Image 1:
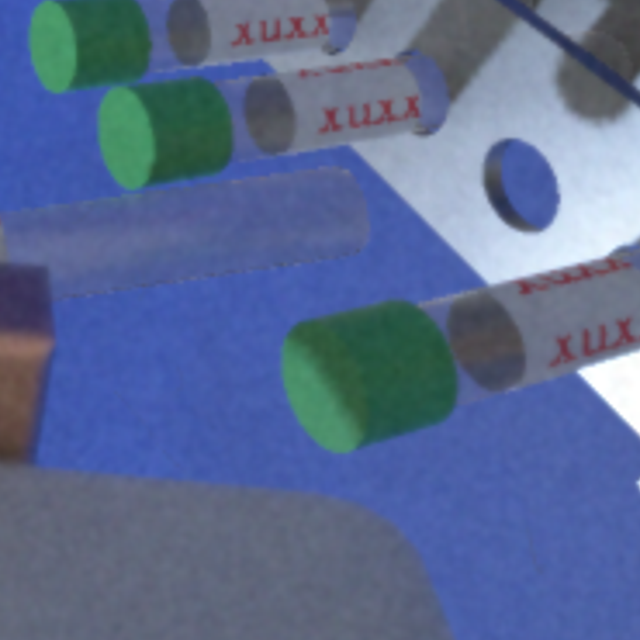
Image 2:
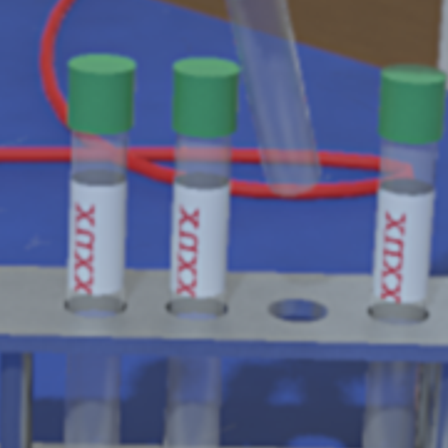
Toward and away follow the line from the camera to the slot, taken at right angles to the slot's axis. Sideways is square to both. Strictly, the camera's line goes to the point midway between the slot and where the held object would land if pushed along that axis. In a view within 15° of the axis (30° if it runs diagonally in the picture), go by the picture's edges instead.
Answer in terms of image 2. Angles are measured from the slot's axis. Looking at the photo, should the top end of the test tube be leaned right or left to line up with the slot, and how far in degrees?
Right, 13°
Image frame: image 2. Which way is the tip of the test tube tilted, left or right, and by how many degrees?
Right, 13 degrees
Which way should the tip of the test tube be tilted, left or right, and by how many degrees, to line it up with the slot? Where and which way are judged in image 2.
Left, 13 degrees
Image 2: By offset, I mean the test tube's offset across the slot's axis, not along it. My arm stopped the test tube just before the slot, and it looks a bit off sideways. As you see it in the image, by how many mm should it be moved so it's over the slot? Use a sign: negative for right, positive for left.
-1.8 mm
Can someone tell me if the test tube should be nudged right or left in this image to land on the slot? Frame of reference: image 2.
It should be nudged right.
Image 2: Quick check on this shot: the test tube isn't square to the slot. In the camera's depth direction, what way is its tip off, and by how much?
Away from the camera, 13°
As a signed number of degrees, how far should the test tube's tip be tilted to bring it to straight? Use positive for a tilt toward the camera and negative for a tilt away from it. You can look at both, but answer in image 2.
+13°
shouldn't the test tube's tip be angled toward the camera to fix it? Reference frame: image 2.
yes
